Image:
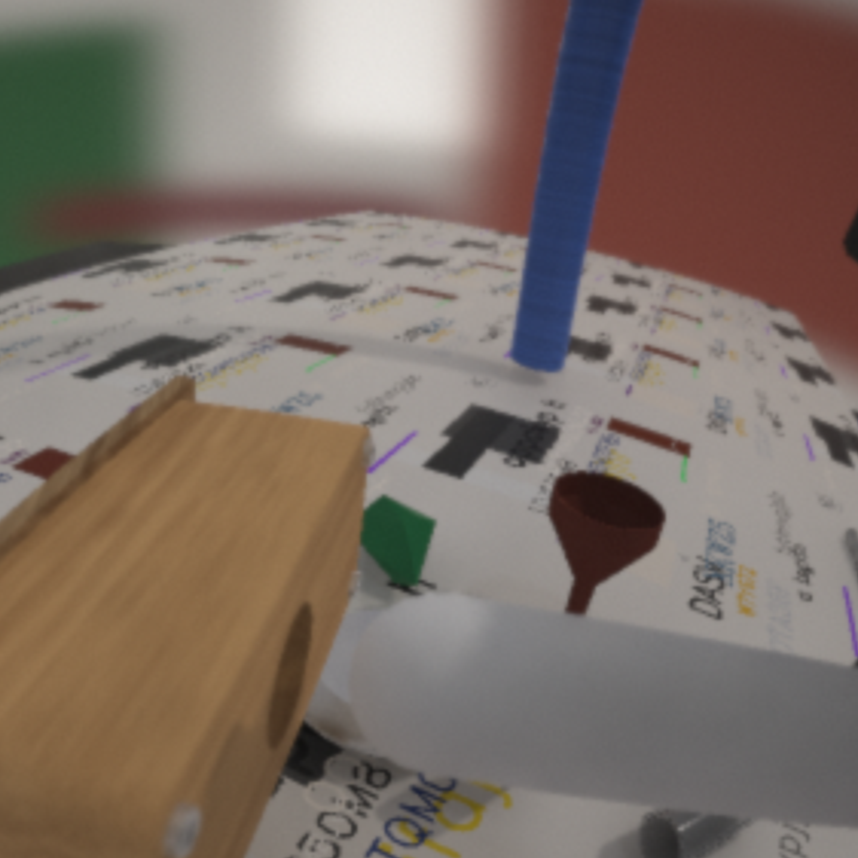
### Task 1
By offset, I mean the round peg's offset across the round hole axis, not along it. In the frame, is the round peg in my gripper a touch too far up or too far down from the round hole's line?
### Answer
up

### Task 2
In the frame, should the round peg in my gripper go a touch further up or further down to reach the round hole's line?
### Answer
down

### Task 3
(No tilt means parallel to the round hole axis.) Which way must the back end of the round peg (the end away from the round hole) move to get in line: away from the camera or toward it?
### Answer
Toward it

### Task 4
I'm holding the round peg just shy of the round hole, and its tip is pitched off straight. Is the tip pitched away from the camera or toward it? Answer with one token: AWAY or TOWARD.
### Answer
TOWARD

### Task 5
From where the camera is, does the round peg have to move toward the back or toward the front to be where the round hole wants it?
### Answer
back

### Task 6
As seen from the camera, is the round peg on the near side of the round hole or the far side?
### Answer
near

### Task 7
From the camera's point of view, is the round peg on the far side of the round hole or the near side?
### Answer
The near side

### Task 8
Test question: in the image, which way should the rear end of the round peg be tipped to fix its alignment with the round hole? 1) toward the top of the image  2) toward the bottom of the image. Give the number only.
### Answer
2

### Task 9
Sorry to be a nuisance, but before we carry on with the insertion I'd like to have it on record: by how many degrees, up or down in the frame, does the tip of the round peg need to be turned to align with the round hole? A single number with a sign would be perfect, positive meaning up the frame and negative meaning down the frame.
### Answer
+3°

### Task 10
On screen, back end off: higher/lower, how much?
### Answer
Higher, 3°
